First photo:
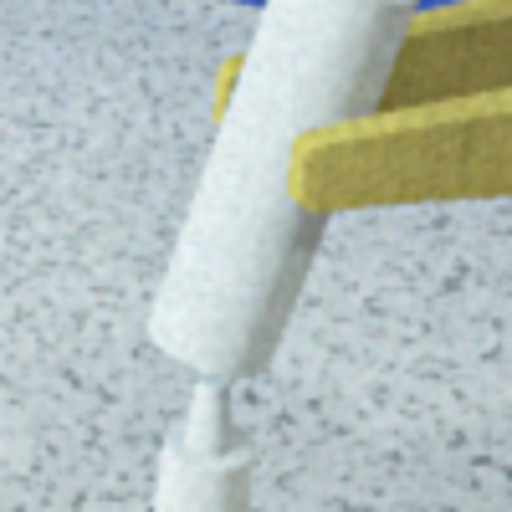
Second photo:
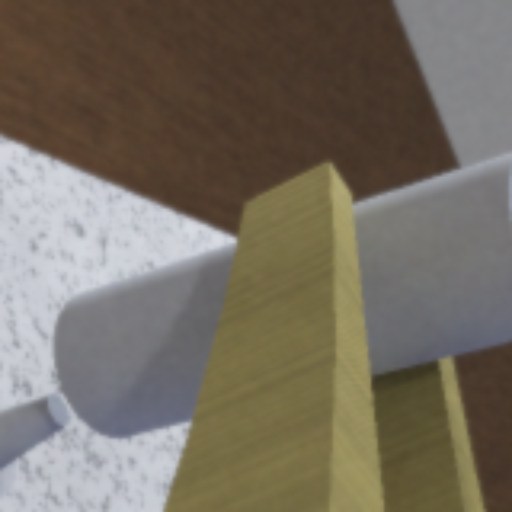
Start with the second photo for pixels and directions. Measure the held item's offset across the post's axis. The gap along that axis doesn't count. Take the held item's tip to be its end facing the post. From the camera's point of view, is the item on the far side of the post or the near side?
The far side
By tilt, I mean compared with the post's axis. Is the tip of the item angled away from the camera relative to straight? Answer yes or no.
yes
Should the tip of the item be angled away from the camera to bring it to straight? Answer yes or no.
no
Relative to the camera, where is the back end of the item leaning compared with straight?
Toward the camera
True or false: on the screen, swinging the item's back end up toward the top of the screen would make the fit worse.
False
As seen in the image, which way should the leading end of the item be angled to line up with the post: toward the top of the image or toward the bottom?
bottom
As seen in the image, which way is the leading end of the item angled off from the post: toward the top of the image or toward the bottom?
top
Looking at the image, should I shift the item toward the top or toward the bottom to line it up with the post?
Shift it toward the bottom of the image.
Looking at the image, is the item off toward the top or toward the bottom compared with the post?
It's off toward the top of the image.
